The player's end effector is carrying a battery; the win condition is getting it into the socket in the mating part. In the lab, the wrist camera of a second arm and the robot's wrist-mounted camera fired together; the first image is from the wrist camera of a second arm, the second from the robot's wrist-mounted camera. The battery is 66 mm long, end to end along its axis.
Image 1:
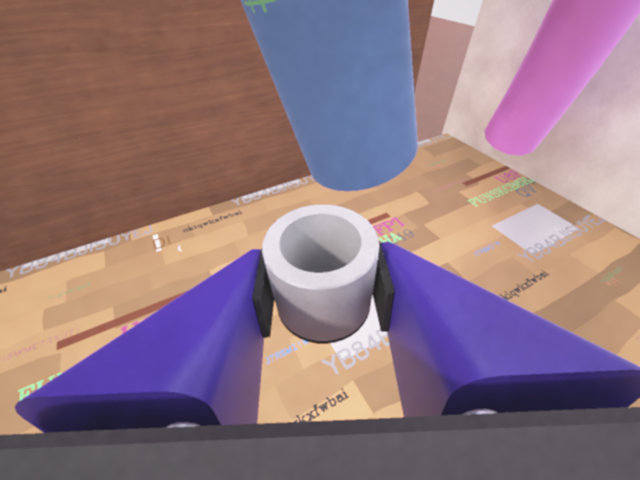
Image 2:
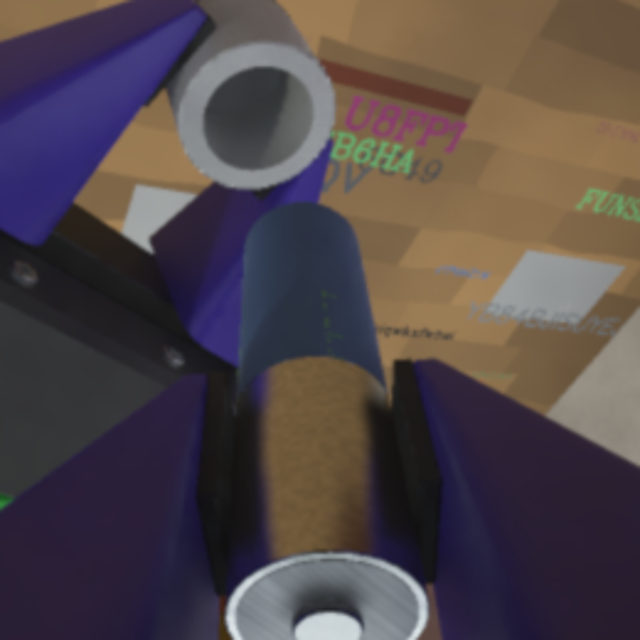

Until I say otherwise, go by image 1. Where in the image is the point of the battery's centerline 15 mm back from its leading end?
(340, 65)

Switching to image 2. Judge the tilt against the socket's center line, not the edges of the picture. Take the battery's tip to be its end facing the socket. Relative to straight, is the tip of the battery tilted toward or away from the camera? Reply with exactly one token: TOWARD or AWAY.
AWAY

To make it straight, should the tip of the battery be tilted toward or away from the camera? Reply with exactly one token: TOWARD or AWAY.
TOWARD

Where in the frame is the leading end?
(301, 252)

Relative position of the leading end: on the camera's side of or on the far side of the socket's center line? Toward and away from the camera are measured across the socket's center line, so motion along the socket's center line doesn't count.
far side

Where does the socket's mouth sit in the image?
(258, 120)

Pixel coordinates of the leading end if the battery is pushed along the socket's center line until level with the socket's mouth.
(265, 167)

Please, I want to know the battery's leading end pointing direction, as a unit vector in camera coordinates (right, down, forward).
[-0.01, -0.57, 0.82]

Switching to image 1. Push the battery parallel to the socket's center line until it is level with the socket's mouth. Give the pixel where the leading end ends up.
(355, 255)

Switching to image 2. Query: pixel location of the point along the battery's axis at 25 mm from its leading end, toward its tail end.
(308, 347)

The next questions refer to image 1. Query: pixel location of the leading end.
(361, 155)

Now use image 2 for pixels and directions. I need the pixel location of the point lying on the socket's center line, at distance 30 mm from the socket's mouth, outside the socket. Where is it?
(303, 218)

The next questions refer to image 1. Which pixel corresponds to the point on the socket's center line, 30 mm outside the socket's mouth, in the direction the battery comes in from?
(313, 120)

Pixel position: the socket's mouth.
(320, 240)

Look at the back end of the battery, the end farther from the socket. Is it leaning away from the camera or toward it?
Toward it
